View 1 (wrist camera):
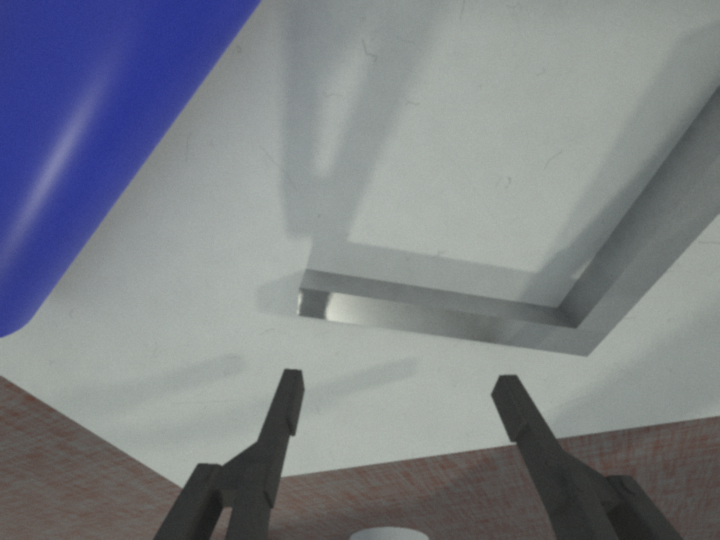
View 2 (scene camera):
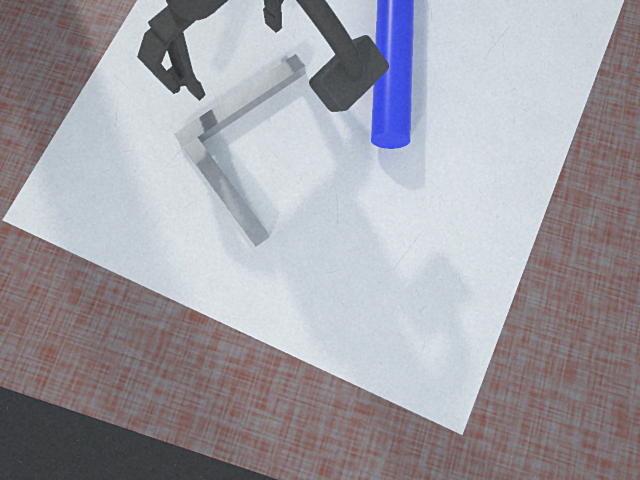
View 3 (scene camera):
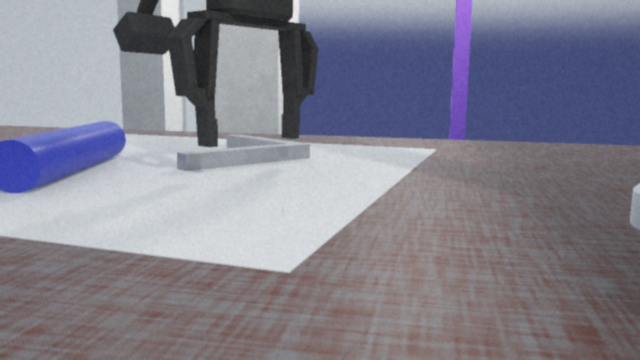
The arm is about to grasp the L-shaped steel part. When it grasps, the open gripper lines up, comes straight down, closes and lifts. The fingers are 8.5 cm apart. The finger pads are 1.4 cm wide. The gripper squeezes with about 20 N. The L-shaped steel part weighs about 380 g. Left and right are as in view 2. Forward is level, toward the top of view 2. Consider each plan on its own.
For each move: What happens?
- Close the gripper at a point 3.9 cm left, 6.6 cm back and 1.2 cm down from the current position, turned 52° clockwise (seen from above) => It's held firmly, and lifts cleanly.
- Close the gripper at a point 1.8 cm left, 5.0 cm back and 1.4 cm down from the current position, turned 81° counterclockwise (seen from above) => It's held firmly, and lifts cleanly.
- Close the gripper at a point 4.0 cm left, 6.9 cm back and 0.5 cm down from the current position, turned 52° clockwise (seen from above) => The fingers miss it, and close on air.
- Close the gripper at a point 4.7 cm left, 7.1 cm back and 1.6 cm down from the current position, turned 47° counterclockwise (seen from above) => It slips out as the fingers close.
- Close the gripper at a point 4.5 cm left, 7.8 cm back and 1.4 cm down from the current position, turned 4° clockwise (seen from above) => A finger hits the L-shaped steel part on the way in.
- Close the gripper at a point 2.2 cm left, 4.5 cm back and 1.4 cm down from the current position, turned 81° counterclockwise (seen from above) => It's held firmly, and lifts cleanly.
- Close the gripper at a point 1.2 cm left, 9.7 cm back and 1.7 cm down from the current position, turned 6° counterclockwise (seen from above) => It's held firmly, and lifts cleanly.
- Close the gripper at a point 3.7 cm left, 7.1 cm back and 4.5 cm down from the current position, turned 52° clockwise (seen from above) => A finger hits the table on the way in.
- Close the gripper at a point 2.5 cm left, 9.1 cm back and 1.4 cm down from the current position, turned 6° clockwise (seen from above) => It's held firmly, and lifts cleanly.
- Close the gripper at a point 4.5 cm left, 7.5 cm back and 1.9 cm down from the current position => A finger hits the L-shaped steel part on the way in.
